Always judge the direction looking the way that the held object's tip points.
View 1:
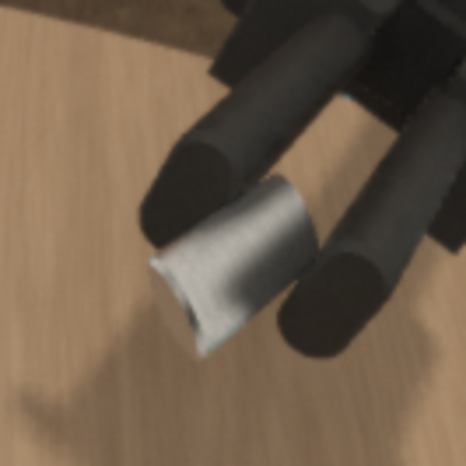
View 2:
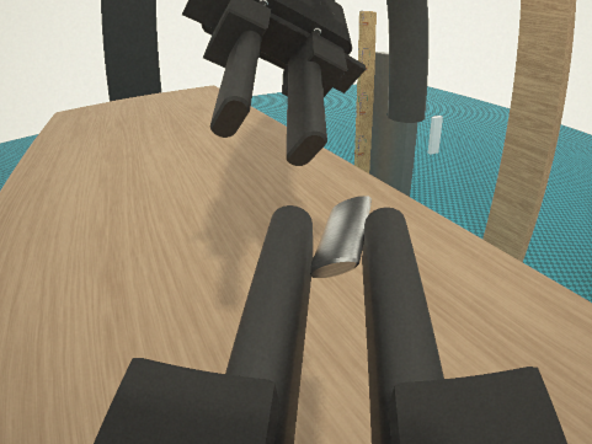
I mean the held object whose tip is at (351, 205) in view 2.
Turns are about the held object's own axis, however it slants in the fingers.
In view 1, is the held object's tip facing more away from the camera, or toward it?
toward
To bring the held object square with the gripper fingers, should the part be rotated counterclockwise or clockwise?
clockwise
